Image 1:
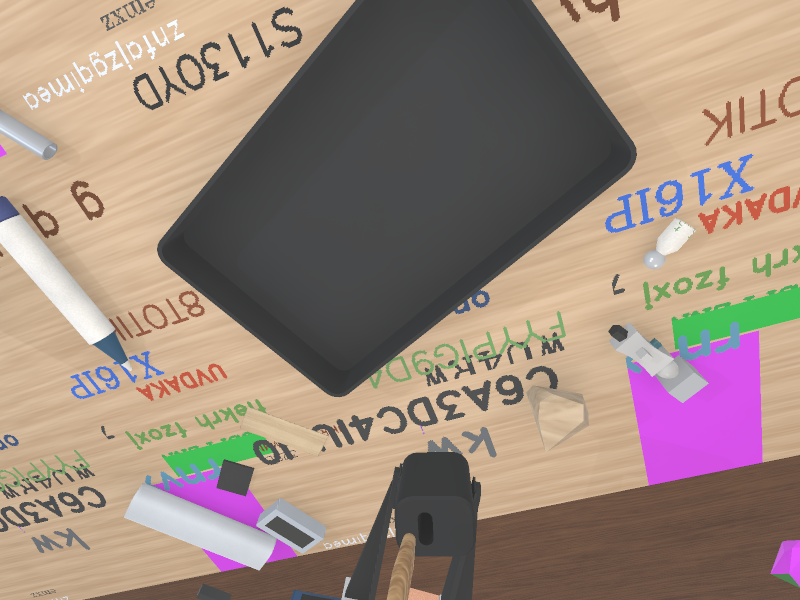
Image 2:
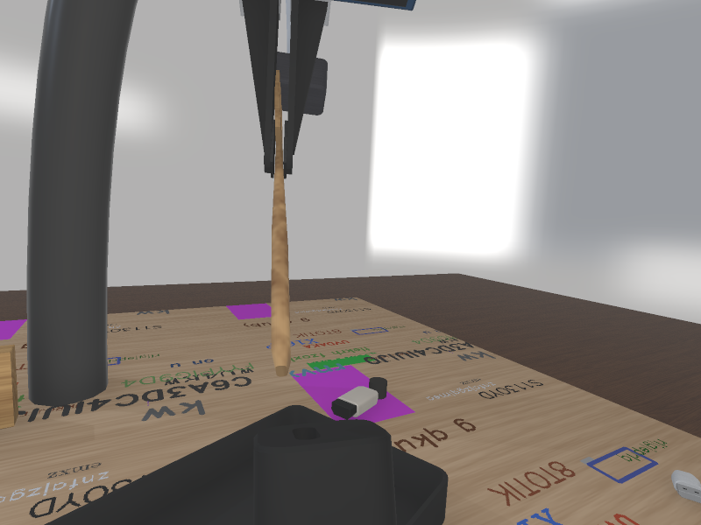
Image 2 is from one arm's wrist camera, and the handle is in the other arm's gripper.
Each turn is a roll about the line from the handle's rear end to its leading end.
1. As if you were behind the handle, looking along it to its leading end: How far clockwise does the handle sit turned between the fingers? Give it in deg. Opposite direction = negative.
3.2
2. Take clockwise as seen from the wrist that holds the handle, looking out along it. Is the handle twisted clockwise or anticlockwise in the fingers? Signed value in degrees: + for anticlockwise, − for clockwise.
-3.2
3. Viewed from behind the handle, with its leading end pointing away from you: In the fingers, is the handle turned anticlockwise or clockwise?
Clockwise
